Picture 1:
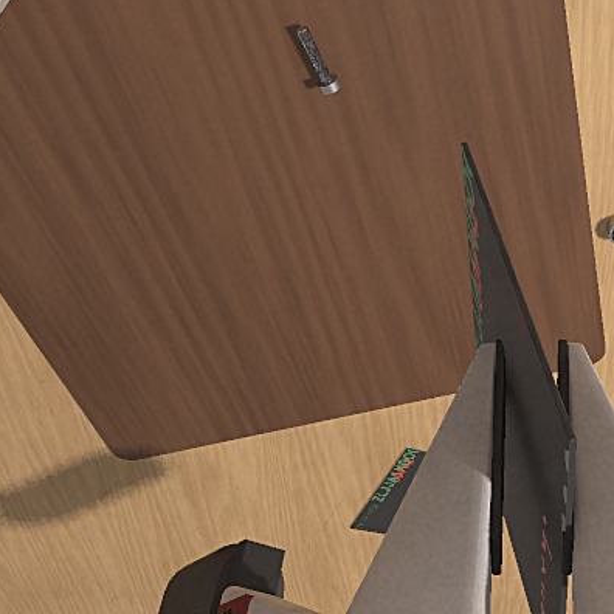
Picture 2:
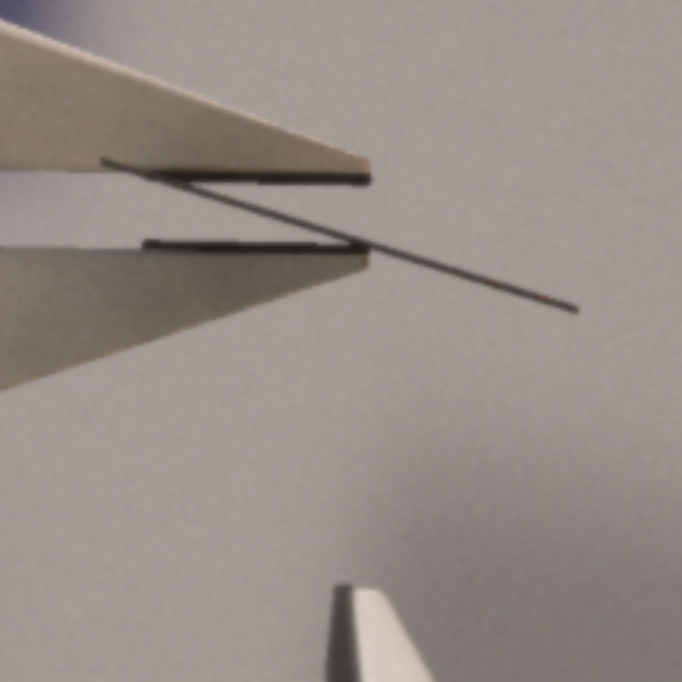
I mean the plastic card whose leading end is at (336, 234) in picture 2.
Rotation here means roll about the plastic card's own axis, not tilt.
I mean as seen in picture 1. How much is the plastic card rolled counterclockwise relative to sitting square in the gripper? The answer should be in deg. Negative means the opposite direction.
+16
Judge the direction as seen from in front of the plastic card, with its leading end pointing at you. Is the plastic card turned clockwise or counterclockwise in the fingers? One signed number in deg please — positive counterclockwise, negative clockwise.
-16
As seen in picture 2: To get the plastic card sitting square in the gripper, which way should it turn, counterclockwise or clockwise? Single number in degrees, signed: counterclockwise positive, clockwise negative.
+16
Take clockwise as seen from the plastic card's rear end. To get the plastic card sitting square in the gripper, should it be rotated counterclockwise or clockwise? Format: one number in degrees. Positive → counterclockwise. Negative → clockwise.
-16
